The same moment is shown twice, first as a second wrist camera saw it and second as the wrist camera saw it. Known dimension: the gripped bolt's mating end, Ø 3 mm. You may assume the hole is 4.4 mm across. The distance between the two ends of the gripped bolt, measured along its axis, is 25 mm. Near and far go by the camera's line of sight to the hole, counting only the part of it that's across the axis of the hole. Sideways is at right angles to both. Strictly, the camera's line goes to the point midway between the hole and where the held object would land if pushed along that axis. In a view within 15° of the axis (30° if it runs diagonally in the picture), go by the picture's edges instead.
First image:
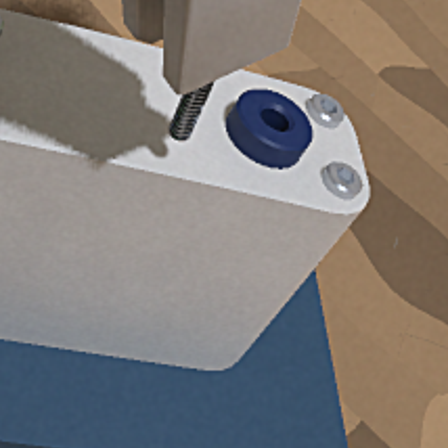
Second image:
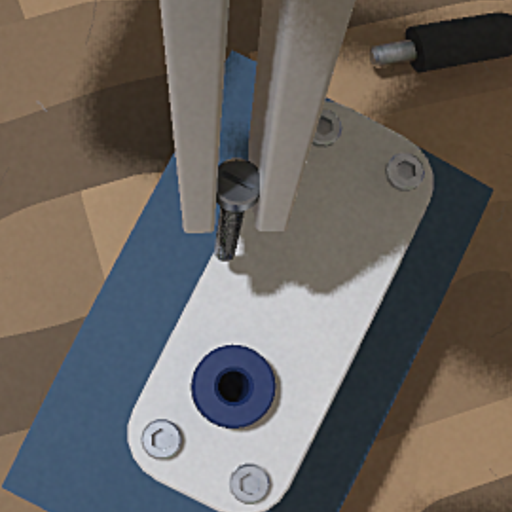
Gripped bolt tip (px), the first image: (179, 133)
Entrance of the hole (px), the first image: (276, 117)
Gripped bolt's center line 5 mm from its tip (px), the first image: (190, 105)
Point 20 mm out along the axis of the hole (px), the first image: (348, 8)
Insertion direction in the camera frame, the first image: [-0.40, 0.55, 0.73]
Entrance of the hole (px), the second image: (234, 386)
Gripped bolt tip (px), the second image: (224, 252)
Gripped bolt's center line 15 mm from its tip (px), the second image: (231, 213)
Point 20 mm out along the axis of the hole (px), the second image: (247, 380)
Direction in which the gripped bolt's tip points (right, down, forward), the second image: [-0.06, 0.12, 0.99]
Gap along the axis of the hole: 1.6 mm
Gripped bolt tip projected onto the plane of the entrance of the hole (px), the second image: (223, 254)
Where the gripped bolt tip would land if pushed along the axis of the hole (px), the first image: (174, 141)
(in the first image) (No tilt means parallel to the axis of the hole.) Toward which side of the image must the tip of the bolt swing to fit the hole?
Left
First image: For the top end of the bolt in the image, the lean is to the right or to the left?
left
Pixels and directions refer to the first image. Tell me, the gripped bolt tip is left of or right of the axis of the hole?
Left
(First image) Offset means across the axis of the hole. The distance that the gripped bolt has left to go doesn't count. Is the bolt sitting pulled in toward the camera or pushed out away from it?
Pulled in toward the camera, 15.7 mm.
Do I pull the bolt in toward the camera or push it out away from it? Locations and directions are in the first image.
Push it out away from the camera, 15.7 mm.
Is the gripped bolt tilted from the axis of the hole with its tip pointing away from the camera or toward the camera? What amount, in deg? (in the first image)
Away, 6°
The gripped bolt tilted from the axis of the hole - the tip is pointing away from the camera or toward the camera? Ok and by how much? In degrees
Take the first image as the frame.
Away, 6°
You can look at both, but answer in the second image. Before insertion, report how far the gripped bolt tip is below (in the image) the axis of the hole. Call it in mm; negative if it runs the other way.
-18.4
